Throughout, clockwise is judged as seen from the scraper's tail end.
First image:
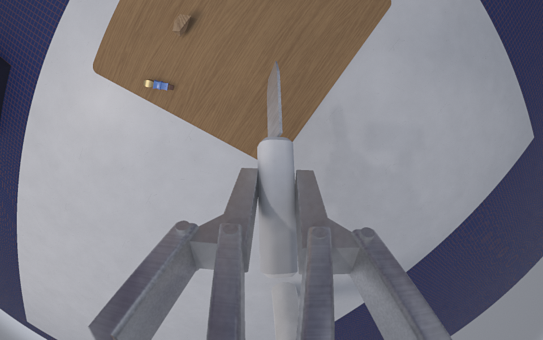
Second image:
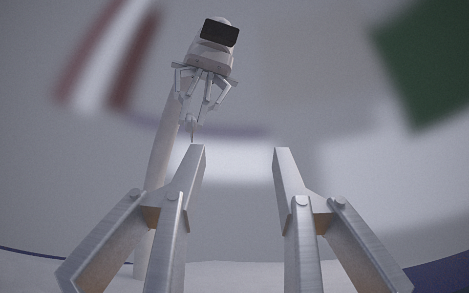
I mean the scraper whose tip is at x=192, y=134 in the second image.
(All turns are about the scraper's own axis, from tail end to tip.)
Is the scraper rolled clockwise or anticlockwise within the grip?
Clockwise
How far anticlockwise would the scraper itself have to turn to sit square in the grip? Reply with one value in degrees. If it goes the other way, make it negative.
+13
